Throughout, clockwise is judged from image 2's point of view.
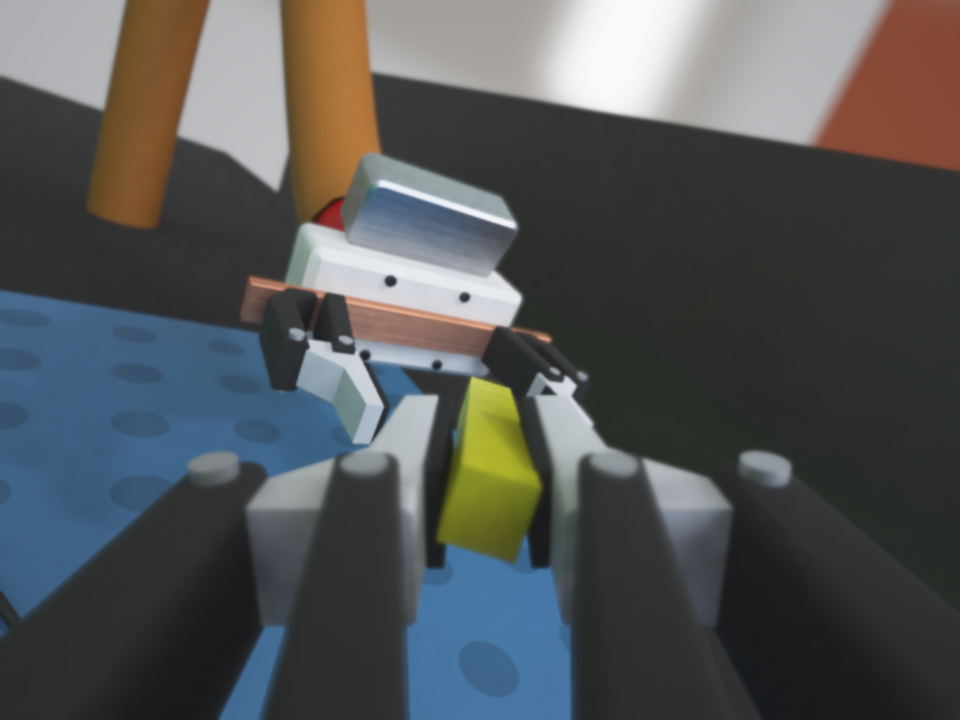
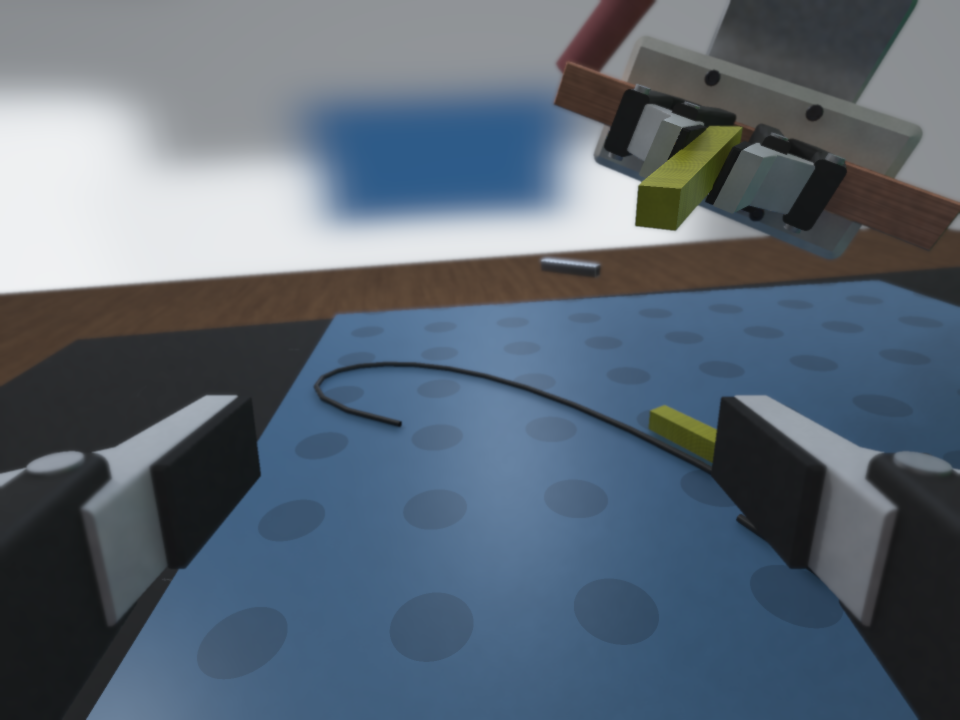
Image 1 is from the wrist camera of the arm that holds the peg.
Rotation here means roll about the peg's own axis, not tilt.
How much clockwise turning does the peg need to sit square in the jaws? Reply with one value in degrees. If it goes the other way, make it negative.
18
